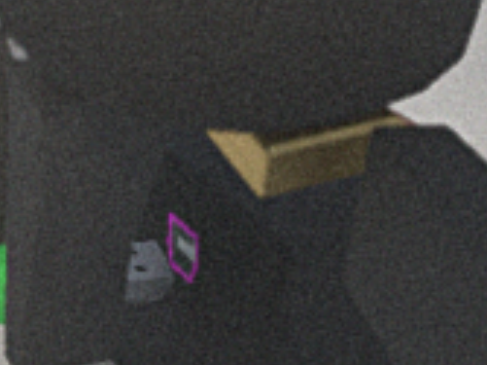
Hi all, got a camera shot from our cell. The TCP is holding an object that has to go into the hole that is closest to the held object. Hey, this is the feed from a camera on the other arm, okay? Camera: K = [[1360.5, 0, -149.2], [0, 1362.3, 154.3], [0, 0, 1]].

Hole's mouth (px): (182, 249)
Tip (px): (160, 273)
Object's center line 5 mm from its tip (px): (133, 275)
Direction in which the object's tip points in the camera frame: [0.96, -0.05, 0.28]
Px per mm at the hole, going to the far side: 2.7
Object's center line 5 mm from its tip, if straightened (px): (132, 277)
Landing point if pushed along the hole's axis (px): (181, 269)

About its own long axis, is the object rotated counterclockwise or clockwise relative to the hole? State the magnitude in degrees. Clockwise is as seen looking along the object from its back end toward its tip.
Hard to tell from this view: somewhere between 31° clockwise and 2° clockwise. I'd look again from closer, or from another side.

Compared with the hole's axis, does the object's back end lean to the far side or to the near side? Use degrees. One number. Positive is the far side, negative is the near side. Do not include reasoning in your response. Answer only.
-4

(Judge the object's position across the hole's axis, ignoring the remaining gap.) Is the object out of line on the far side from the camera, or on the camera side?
On the far side from the camera, 1.7 mm.

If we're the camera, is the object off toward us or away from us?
away from us
